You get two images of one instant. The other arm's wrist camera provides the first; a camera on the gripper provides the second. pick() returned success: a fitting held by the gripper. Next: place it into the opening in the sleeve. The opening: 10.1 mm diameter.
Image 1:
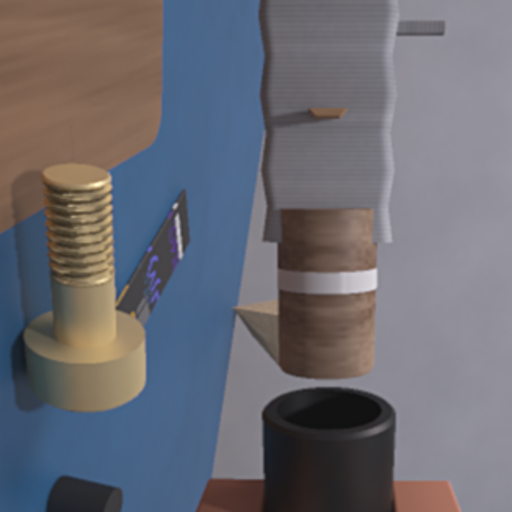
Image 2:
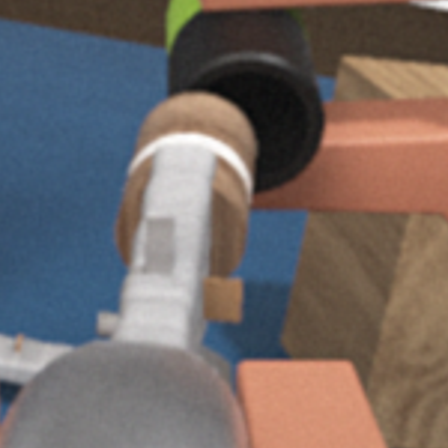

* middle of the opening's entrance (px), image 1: x=329, y=408
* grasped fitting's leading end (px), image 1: x=326, y=368
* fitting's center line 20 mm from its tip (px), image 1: x=327, y=156
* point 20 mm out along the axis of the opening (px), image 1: x=330, y=192
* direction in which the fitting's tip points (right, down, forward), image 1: [0.00, 0.95, 0.30]
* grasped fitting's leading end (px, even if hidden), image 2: x=196, y=145
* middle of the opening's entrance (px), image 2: x=246, y=127
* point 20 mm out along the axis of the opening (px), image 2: x=261, y=247
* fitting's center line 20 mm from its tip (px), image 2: x=174, y=269
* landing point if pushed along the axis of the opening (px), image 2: x=195, y=131
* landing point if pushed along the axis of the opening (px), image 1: x=326, y=393
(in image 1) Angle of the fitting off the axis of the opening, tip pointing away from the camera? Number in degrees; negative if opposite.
-6
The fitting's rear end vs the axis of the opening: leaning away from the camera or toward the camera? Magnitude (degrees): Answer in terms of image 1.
6° away
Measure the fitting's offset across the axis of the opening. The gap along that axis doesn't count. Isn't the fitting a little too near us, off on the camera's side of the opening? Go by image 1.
No
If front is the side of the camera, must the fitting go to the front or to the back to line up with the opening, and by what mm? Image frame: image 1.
To the front, 4.2 mm.
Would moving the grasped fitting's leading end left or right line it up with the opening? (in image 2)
right
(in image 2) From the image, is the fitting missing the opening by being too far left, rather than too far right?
Yes
